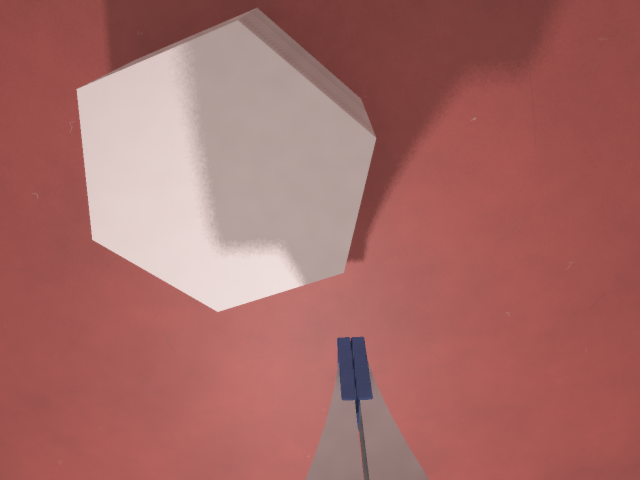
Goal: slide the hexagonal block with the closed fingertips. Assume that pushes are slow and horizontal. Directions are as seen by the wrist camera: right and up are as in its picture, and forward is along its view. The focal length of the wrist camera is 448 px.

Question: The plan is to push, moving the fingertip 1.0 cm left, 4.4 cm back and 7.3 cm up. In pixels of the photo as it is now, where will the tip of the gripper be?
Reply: [325, 128]

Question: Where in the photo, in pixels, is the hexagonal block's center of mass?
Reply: [236, 163]

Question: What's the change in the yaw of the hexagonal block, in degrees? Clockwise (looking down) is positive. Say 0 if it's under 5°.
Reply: -44

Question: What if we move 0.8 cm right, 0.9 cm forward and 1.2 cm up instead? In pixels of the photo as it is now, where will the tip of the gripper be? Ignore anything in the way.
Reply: [369, 315]

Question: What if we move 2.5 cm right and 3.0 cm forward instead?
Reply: [402, 335]

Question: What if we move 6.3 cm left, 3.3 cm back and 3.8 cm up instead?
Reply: [151, 255]

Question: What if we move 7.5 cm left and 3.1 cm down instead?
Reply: [151, 435]

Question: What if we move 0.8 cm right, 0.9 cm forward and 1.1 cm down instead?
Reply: [369, 374]
